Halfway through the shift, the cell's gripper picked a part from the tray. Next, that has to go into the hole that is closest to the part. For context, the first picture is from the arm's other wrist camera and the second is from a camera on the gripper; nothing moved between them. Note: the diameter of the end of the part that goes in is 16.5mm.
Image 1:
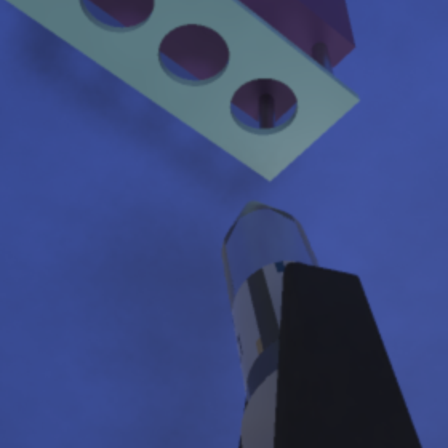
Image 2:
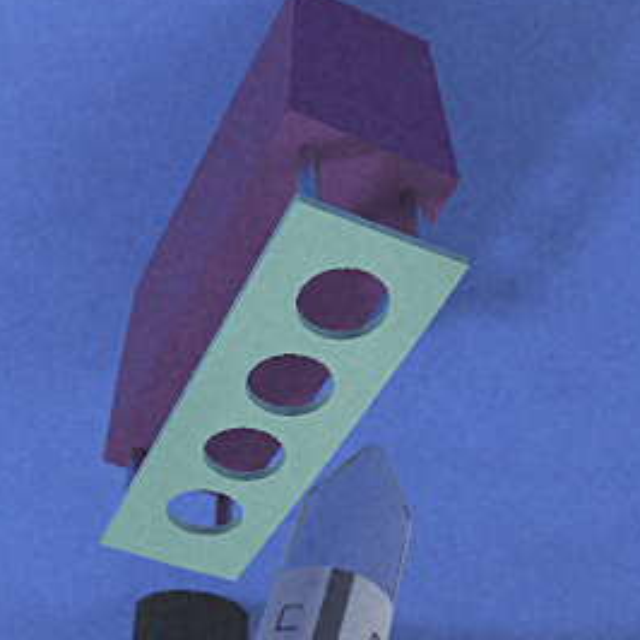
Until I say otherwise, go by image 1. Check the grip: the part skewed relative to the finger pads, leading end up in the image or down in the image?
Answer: down
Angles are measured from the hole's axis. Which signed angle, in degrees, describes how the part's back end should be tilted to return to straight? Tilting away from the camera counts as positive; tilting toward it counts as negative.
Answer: +14°
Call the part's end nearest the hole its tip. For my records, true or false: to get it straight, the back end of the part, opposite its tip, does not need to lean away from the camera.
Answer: False
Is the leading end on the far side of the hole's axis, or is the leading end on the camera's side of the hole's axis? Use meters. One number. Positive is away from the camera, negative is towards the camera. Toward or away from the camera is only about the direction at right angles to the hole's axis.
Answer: 0.0019
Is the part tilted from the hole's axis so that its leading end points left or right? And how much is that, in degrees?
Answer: 9 deg left
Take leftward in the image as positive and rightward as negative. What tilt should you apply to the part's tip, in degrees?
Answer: -9°
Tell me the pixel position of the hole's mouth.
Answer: (264, 107)
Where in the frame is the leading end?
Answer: (252, 209)
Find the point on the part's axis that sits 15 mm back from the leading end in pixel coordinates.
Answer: (264, 249)
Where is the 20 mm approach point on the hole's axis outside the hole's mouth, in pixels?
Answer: (265, 156)
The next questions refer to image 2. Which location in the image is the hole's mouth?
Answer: (343, 305)
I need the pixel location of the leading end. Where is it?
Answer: (374, 451)
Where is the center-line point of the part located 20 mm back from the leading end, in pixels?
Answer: (349, 542)
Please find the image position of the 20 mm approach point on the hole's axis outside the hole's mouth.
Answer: (350, 378)
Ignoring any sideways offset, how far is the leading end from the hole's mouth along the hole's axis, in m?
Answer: 0.0352 m
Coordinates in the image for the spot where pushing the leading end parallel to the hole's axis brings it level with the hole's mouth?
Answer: (357, 314)
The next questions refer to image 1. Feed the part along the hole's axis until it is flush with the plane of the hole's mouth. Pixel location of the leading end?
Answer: (252, 113)
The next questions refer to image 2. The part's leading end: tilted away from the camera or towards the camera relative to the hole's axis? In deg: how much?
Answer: 6 deg away
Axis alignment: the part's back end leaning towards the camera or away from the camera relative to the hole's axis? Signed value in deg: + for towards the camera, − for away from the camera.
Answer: 6
